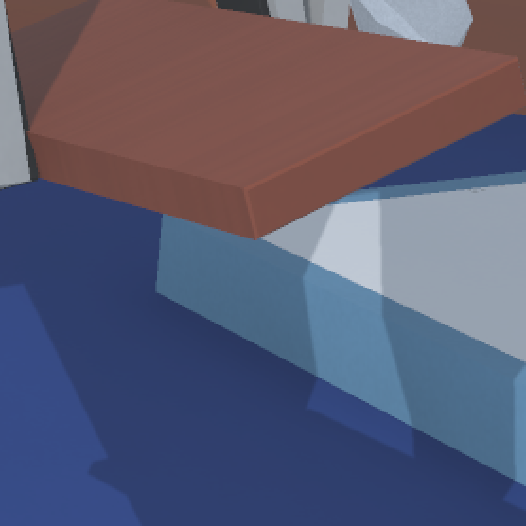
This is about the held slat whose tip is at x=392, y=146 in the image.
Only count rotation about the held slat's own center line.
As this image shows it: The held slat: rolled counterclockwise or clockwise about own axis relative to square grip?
counterclockwise
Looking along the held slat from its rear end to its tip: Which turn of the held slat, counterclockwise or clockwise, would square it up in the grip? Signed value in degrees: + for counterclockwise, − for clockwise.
15.2
